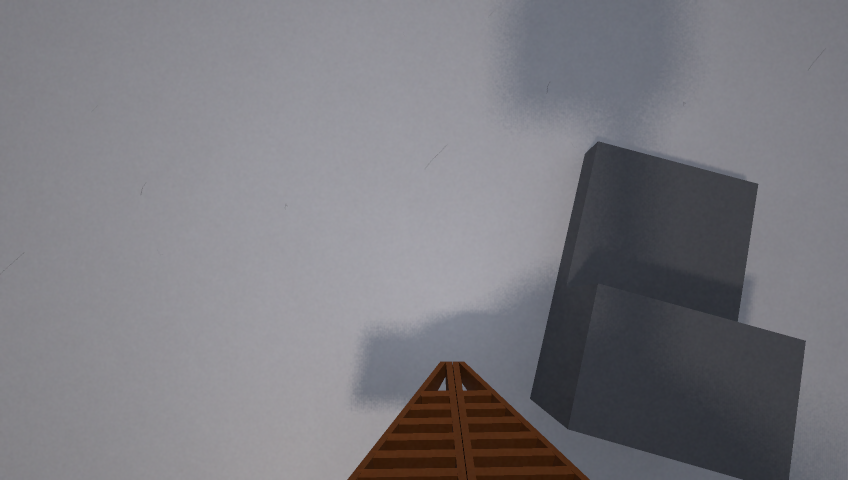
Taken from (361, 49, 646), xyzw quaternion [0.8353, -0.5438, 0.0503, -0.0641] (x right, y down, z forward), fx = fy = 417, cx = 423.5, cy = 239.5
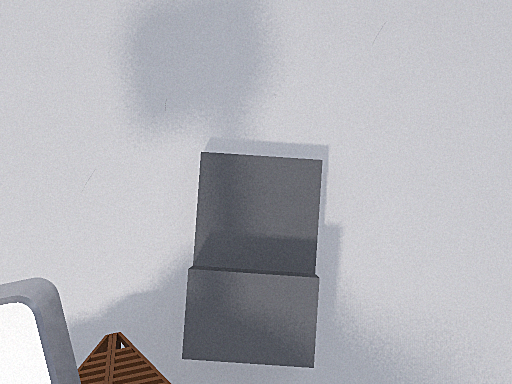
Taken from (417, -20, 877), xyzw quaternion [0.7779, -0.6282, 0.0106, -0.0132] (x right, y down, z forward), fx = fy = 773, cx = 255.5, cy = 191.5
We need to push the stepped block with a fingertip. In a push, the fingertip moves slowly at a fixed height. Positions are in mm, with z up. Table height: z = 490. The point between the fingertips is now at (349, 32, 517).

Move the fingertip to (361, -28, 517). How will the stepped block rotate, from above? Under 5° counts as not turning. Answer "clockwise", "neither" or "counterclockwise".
counterclockwise

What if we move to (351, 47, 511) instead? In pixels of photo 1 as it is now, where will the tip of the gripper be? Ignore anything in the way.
(411, 342)
